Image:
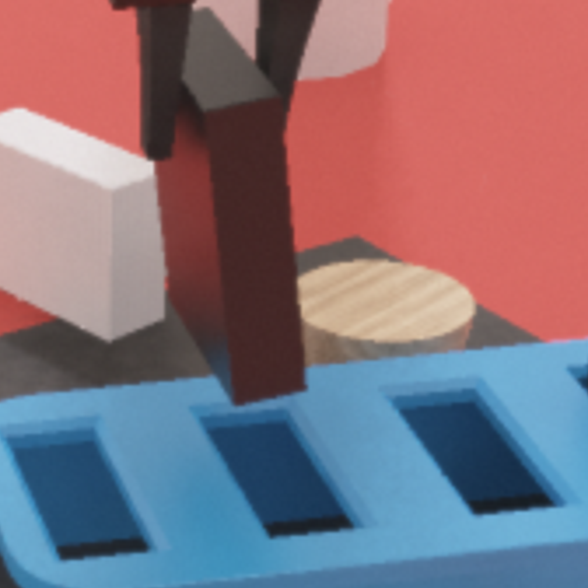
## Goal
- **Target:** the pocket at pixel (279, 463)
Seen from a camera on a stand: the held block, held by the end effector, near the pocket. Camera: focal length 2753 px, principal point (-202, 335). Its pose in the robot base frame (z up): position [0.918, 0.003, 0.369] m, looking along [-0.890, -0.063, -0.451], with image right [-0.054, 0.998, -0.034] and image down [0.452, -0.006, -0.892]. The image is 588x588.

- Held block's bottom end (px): (235, 345)
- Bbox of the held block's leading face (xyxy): [169, 286, 307, 408]
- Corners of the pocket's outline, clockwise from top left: (197, 409), (286, 399), (367, 522), (271, 533)
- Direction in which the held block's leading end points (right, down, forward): [0.16, 0.87, 0.47]
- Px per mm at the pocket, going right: 4.7
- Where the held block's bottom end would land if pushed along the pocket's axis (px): (232, 431)
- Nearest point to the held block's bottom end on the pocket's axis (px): (283, 376)
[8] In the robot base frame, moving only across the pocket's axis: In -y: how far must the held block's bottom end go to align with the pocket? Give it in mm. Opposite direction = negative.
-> -8.9
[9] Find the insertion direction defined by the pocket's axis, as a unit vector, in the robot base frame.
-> [0.00, 0.00, -1.00]
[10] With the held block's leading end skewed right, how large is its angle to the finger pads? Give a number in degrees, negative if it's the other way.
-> +8
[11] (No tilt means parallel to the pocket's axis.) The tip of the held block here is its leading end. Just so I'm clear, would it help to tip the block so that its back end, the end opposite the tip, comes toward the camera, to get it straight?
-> No
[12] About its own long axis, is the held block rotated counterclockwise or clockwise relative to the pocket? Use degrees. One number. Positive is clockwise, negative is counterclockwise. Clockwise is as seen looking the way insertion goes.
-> 0
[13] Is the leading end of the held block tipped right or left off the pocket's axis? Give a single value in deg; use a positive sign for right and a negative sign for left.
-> +7
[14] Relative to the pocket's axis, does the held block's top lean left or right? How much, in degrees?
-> Left, 7 degrees
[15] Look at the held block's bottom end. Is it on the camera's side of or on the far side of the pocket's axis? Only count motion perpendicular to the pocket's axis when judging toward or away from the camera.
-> Far side
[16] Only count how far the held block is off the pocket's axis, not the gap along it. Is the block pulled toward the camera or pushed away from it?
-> pushed
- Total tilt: 8 degrees
